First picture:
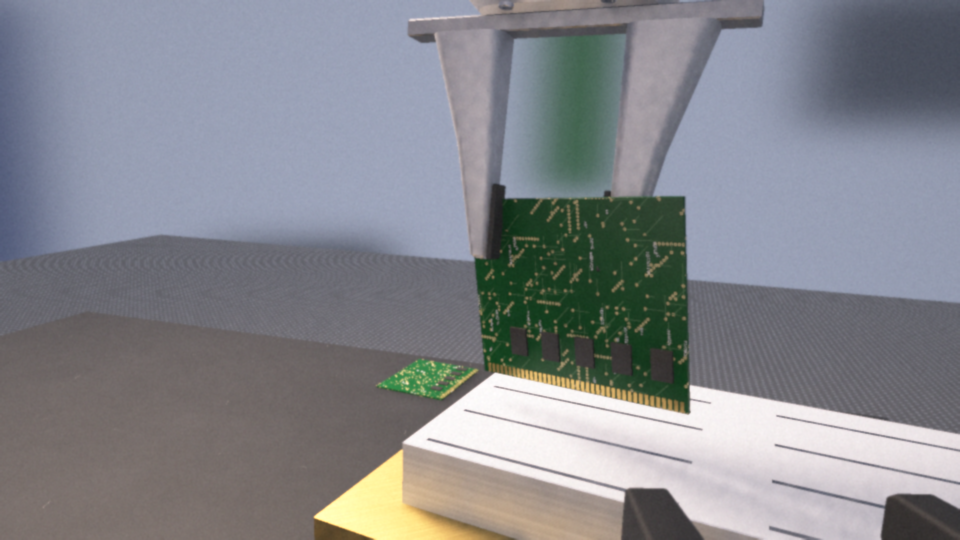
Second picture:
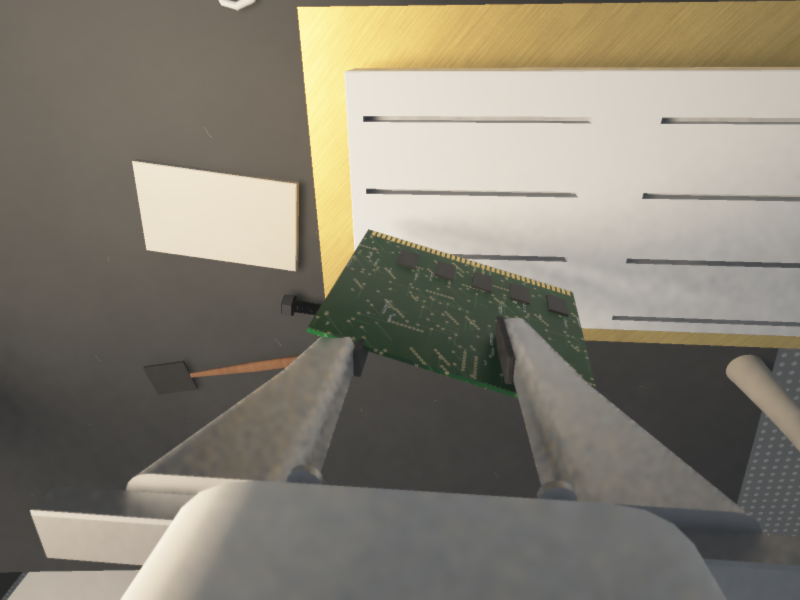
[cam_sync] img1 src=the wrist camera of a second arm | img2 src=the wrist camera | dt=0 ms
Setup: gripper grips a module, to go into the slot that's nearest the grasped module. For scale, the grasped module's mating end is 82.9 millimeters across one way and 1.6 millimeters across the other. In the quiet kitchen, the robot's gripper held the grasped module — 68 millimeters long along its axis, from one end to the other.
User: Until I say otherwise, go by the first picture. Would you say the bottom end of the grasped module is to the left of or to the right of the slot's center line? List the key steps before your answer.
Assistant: Leading end at (575, 389), slot at (568, 434)
Gap along the axis ≈ 15.1 mm
Pushed straight in, it lands at (573, 429)
Its miss has a component of 4.1 px right
Scale that way ≈ 2.85 px/mm
Offset = 4.1 / 2.85 = 1.4 mm
Answer: right
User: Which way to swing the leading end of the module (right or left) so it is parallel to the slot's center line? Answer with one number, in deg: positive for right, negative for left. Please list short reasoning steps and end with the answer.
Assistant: Leading end at (575, 389)
50 mm back along its center line: (566, 251)
If it were straight, that would be at (584, 250)
The difference has a component of 17.4 px left
At about 2.99 px/mm, that's 17.4 / 2.99 = 5.8 mm
Its rear end leans asin(5.8 / 50) = 7° that way, so its leading end points right
Answer: -7
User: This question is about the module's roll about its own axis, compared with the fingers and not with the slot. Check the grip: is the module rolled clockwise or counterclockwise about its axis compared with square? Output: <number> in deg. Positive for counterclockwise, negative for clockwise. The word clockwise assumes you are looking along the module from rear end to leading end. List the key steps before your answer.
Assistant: Across its leading end, its midline runs from (489, 371) to (683, 413)
Square in the fingers, that would run from (476, 380) to (692, 401)
So it's rolled about 14° clockwise
Answer: -14
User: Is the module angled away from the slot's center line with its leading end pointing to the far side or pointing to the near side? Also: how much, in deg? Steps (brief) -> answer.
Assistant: If it were straight, the module would be seen about 68° from end-on
It's seen about 67° from end-on
Its rear end leans 68 - 67 = 1° to the near side, so its leading end points to the far side
Answer: far side, 1 degree
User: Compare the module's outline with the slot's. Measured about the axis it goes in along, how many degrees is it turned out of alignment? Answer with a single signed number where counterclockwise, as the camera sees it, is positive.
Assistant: -14 degrees
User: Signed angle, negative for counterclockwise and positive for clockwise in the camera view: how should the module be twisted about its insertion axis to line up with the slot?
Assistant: -14°
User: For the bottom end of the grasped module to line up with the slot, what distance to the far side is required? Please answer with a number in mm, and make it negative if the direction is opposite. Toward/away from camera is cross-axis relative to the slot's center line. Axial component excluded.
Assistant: -4.2
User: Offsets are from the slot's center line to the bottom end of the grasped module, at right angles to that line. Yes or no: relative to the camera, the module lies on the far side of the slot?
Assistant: Yes
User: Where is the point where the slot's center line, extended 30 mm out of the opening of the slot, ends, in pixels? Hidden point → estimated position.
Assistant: (573, 353)
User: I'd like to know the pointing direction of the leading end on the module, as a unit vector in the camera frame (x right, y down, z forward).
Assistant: [0.09, 0.98, 0.20]
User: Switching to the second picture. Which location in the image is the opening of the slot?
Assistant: (466, 256)
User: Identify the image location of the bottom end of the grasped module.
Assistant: (469, 261)
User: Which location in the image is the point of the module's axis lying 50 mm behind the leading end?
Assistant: (458, 336)
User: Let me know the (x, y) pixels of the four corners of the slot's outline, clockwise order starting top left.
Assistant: (371, 251), (564, 256), (563, 261), (371, 256)
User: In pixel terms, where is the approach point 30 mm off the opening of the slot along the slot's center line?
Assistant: (469, 289)
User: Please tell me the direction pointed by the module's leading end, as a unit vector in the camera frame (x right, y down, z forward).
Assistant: [0.19, -0.52, 0.83]
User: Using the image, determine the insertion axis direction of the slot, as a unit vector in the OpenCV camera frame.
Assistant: [0.08, -0.48, 0.87]
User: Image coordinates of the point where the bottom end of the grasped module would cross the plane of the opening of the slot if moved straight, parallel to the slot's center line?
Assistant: (467, 246)
